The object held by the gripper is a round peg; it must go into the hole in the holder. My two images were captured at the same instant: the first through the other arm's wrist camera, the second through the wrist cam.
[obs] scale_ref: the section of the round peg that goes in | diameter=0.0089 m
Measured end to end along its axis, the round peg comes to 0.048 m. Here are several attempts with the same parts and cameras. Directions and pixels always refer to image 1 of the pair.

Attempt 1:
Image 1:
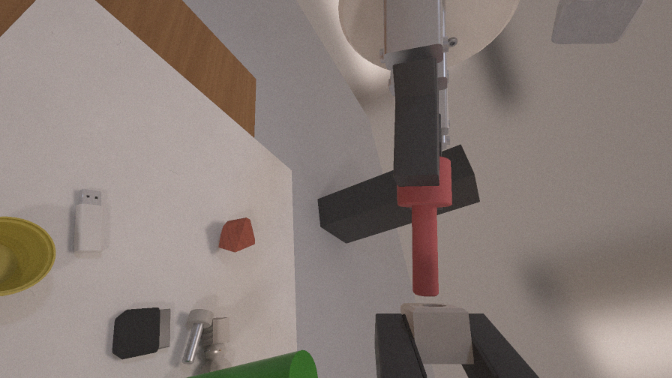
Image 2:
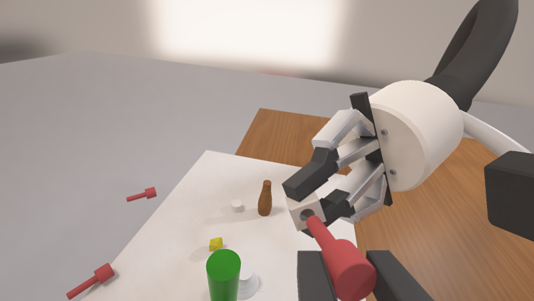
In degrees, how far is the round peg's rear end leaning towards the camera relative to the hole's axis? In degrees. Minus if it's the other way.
7
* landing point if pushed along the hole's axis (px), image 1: [426, 305]

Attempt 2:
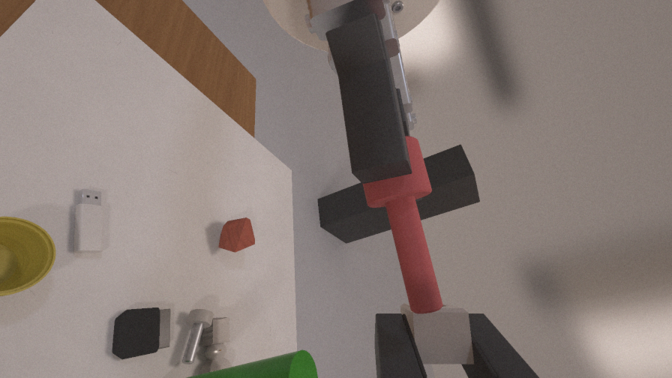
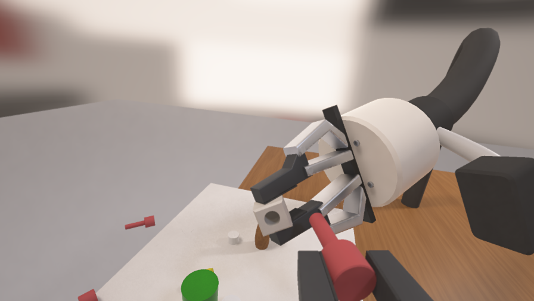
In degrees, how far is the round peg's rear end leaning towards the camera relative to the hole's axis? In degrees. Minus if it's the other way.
7
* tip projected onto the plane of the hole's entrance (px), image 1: [427, 314]

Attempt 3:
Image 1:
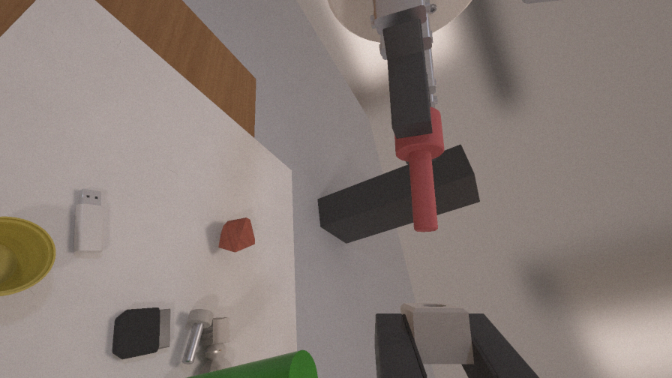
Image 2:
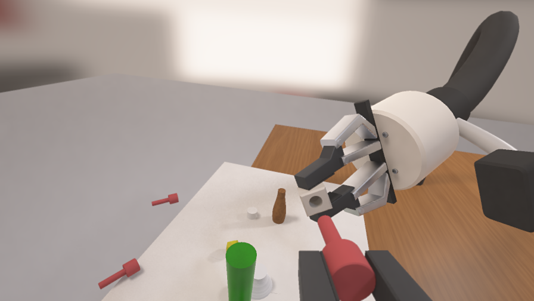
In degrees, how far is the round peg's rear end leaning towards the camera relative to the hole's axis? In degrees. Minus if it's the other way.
0
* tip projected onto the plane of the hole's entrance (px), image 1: [432, 305]

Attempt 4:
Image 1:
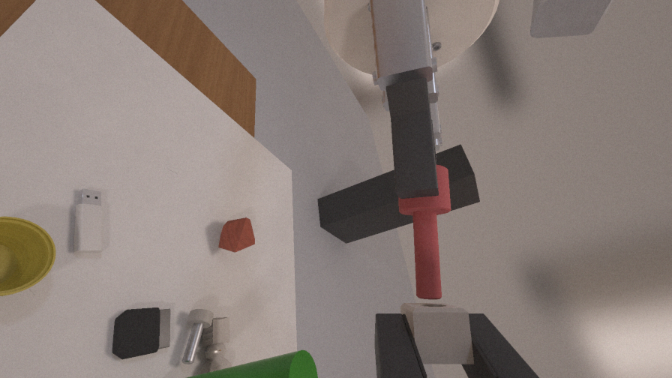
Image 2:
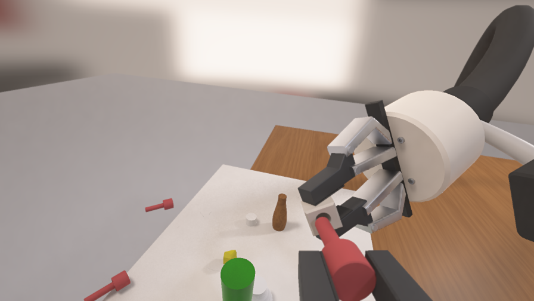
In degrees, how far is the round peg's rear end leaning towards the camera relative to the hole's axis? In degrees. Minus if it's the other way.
2
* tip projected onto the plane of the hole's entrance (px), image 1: [429, 304]

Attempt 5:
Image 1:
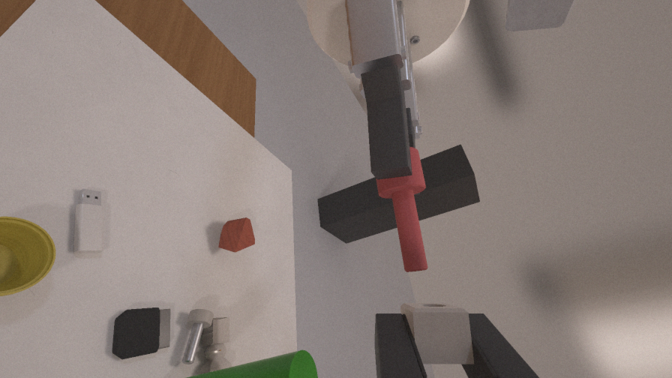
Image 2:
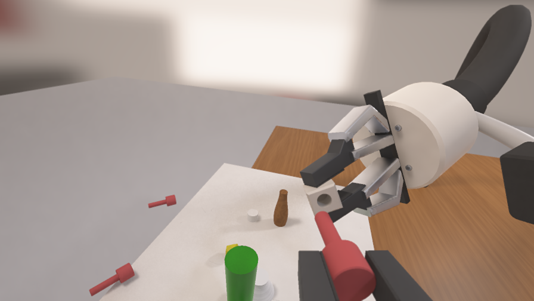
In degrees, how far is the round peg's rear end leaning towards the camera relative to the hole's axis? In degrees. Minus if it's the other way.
2
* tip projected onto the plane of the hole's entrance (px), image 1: [418, 303]
